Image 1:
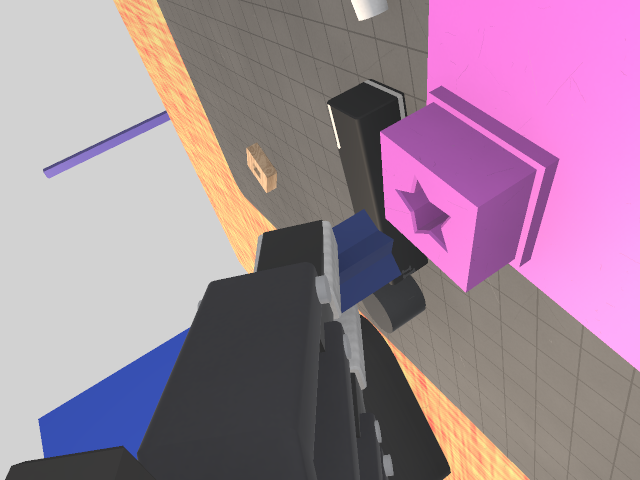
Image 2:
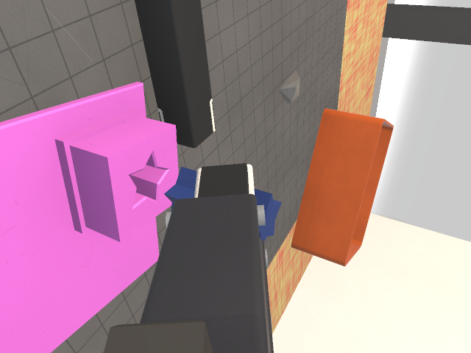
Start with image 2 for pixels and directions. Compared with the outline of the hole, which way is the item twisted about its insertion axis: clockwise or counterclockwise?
It's twisted counterclockwise.
